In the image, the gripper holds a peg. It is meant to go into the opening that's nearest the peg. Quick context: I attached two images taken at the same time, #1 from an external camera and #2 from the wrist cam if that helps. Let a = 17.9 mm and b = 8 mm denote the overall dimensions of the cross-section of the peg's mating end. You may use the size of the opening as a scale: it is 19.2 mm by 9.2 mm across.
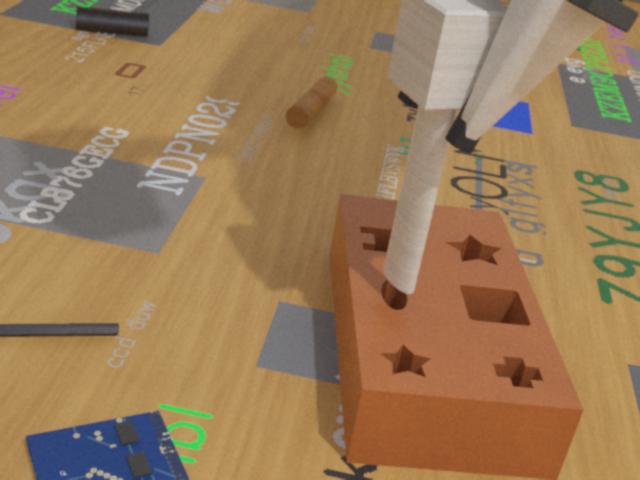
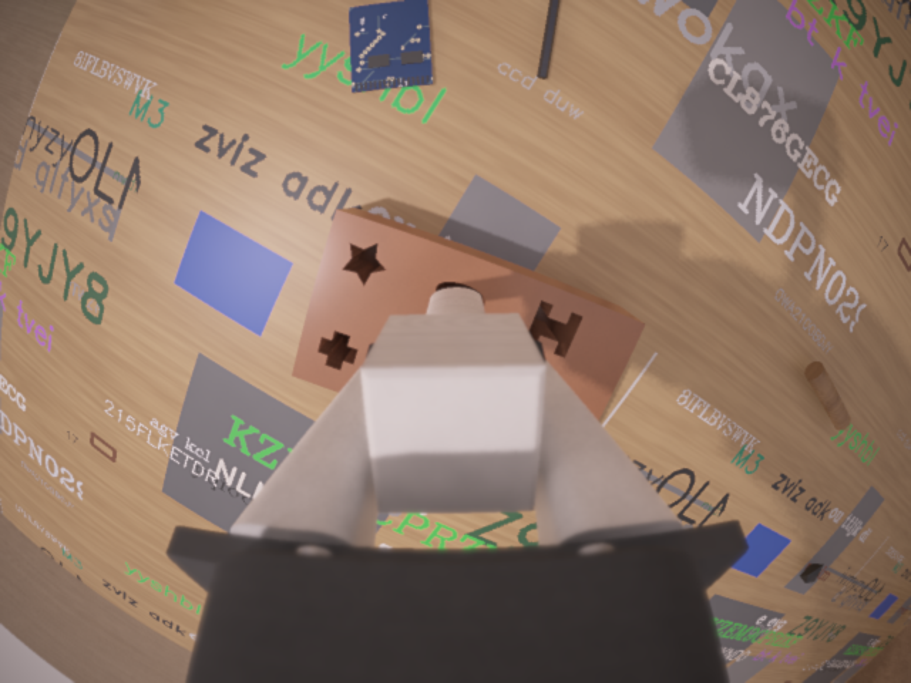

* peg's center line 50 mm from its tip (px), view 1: (427, 149)
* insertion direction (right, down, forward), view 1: [-0.14, 0.86, 0.50]
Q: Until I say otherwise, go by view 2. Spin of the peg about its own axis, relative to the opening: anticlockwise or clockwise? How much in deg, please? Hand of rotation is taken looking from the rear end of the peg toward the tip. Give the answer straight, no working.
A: anticlockwise, 20.8°
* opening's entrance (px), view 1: (394, 294)
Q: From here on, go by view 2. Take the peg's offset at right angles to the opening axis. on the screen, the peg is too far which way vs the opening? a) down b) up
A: b
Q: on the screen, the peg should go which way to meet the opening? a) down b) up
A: a
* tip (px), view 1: (398, 279)
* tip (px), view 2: (456, 298)
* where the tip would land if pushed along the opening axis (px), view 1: (394, 297)
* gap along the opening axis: 8 mm
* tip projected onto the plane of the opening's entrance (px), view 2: (456, 294)
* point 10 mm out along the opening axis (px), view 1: (399, 270)
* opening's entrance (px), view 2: (460, 296)
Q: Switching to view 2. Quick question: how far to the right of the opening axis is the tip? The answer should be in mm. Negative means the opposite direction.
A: -2
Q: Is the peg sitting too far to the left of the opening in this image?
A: Yes
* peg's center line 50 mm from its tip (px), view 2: (455, 343)
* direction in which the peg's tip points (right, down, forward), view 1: [-0.14, 0.86, 0.50]
